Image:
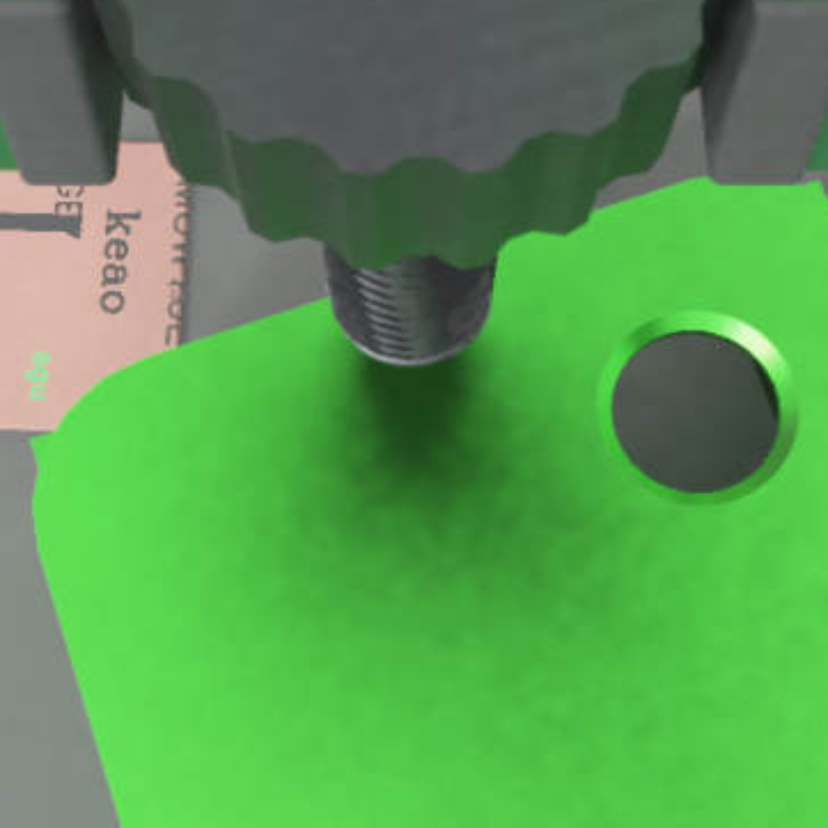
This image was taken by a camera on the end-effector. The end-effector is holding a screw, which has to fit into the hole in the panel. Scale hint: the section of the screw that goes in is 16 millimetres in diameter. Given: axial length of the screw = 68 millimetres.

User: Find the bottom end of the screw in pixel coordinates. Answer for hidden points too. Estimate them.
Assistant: [410, 290]

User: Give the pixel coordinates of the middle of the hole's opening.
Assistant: [697, 406]

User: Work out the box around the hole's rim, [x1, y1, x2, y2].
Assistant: [612, 325, 783, 490]

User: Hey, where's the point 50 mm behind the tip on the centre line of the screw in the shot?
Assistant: [411, 18]

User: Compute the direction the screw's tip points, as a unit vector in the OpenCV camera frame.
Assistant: [-0.01, 0.23, 0.97]

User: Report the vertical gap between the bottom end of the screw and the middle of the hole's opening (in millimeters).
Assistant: 9 mm

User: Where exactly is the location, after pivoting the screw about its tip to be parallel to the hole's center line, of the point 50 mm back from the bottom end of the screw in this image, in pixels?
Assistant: [409, 20]

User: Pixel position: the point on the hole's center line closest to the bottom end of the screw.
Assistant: [714, 379]

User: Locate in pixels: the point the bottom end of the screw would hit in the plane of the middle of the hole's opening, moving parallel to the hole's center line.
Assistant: [410, 322]

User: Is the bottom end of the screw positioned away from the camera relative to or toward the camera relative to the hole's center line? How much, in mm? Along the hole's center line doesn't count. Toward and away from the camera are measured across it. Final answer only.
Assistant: away, 1 mm

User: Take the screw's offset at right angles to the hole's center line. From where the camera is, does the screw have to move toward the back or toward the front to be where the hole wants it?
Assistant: front

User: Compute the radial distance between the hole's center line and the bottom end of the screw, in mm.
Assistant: 30 mm

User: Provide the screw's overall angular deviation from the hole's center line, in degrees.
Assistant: 0 degrees
